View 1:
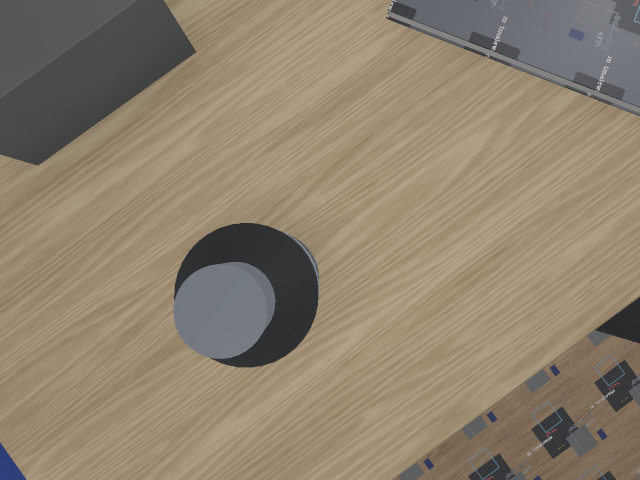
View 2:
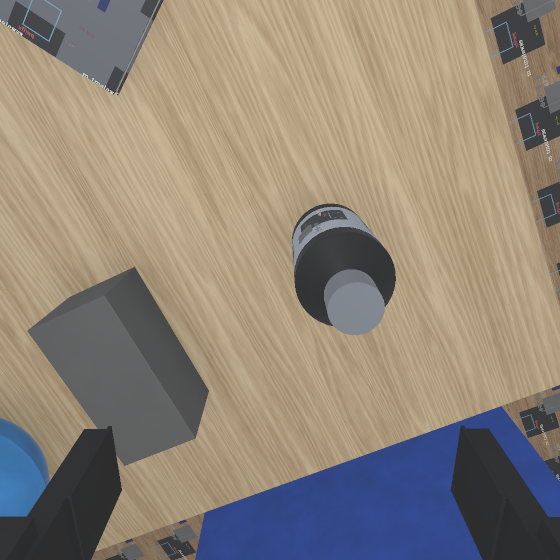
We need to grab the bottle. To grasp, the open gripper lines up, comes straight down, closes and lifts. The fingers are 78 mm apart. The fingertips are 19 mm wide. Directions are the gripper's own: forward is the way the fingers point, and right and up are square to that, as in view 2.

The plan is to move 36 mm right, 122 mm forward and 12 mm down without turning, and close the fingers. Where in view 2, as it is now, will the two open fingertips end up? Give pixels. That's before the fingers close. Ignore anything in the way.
(278, 303) and (434, 303)

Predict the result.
It's held firmly, and lifts cleanly.

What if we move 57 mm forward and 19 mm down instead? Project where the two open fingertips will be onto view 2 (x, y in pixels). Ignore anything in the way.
(179, 389) and (391, 388)

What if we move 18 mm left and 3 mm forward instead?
(47, 449) and (374, 449)

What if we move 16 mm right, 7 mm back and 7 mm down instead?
(181, 504) and (534, 504)

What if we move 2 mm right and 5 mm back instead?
(117, 476) and (473, 476)
